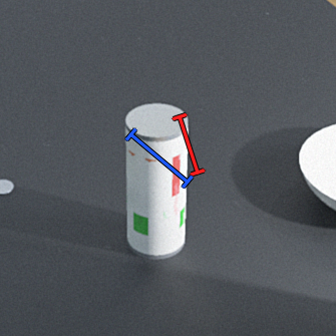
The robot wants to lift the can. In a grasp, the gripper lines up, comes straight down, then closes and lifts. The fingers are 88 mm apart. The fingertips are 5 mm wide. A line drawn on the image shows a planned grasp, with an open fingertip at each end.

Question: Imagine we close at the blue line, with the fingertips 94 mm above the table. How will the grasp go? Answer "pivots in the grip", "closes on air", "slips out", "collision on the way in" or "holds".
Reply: holds
